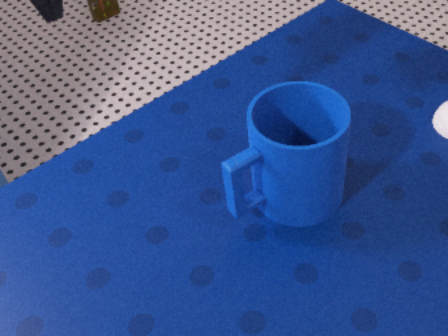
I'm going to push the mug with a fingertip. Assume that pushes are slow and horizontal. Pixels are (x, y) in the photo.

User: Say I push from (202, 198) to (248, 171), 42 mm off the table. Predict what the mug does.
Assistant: It slides along with almost no turn.
